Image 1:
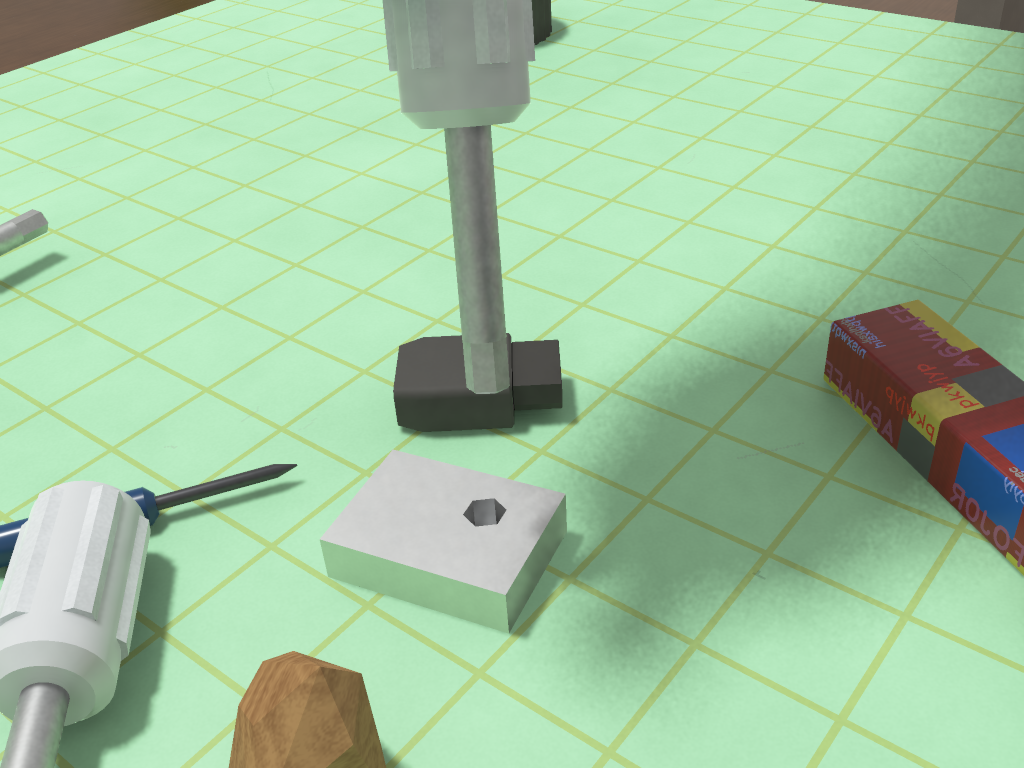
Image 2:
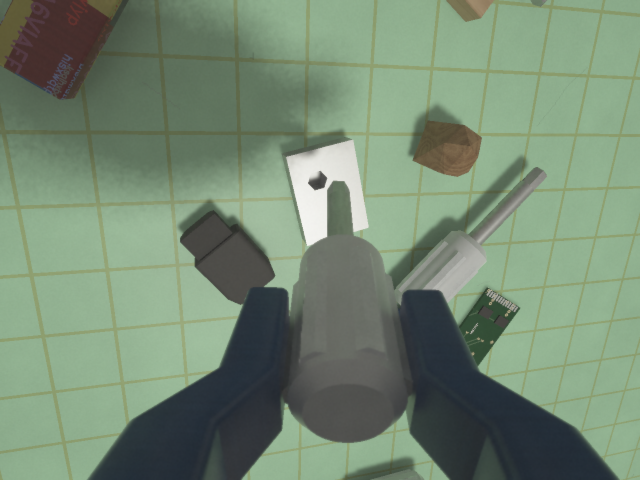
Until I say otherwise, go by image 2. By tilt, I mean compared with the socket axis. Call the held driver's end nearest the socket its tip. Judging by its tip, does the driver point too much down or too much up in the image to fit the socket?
up
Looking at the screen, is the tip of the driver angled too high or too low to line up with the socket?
Too high
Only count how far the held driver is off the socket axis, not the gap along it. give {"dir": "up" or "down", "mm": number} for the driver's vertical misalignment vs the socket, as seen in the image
{"dir": "up", "mm": 3.3}
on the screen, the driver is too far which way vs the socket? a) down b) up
b
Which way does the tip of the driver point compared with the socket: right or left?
Right
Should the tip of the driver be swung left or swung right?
It should be swung left.
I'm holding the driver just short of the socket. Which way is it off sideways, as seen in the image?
Left.
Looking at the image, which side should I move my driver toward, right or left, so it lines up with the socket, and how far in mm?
Right, 0.6 mm
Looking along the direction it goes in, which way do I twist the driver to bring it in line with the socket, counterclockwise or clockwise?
Twist it 11° counterclockwise.
